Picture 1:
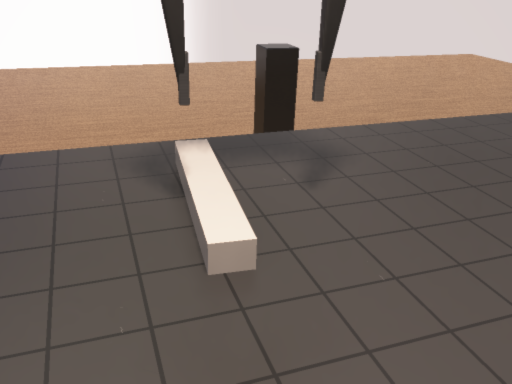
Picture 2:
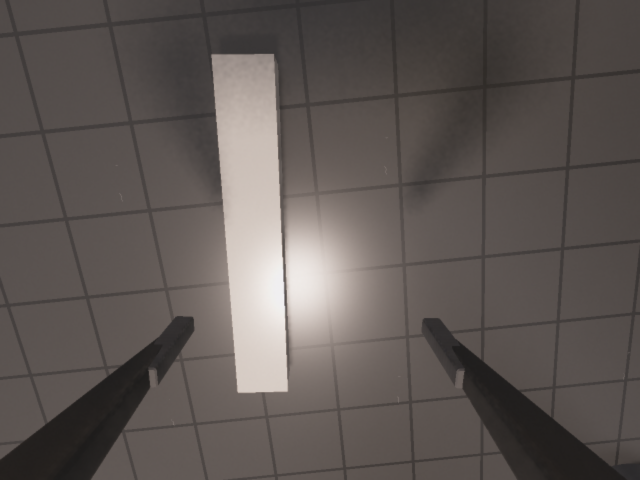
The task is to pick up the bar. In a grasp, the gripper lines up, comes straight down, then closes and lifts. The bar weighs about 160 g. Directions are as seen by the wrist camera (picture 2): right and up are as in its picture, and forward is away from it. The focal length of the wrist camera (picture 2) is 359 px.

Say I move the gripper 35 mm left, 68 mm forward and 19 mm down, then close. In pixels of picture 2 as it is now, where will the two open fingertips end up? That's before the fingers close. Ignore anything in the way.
(176, 328) and (334, 329)

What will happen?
The fingers miss it, and close on air.
